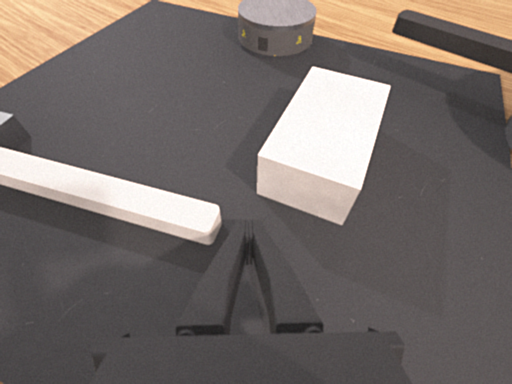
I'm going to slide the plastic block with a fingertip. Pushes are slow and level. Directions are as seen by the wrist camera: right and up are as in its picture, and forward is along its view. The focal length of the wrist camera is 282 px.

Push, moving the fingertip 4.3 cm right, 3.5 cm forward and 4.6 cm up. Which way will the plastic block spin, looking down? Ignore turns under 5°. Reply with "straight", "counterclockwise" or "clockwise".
straight

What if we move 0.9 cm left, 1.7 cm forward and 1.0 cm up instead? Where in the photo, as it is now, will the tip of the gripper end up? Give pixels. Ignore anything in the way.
(235, 213)

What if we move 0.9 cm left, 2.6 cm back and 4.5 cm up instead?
(228, 150)
